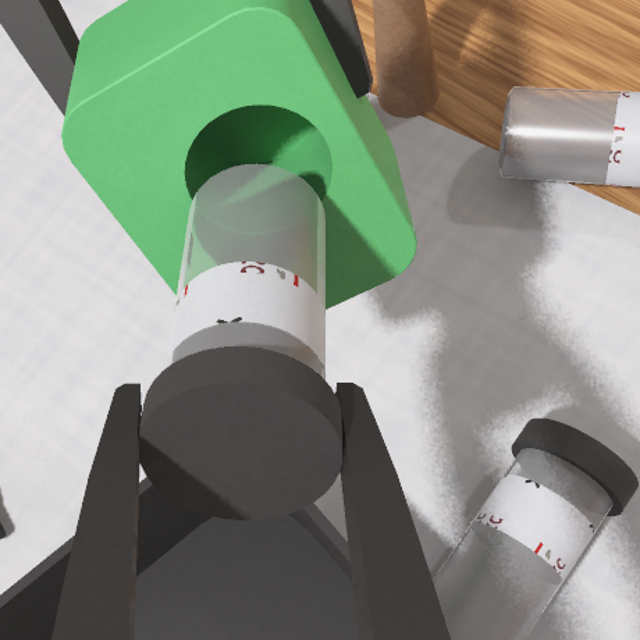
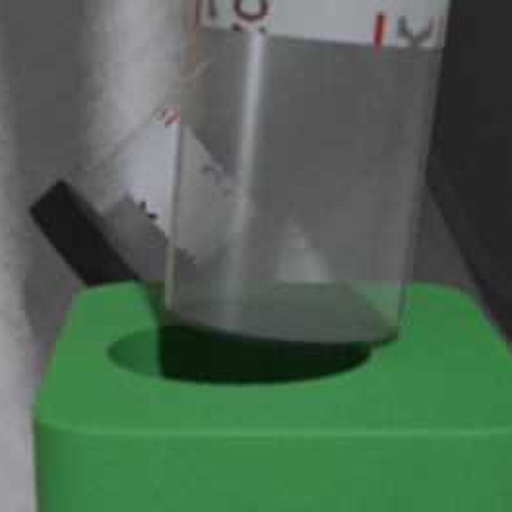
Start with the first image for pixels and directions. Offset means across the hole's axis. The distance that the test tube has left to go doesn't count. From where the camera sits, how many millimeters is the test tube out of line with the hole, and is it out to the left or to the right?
0.7 mm, to the left
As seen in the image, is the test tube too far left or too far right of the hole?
Too far left
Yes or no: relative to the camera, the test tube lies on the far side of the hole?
Yes
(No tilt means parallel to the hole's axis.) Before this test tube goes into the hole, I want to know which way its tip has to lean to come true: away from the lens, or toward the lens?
Away from the lens
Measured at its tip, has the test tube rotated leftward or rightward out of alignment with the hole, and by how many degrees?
Rightward, 5°
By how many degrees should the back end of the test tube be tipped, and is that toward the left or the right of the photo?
5°, toward the right.
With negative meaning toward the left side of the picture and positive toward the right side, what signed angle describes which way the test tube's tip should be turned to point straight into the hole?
-5°
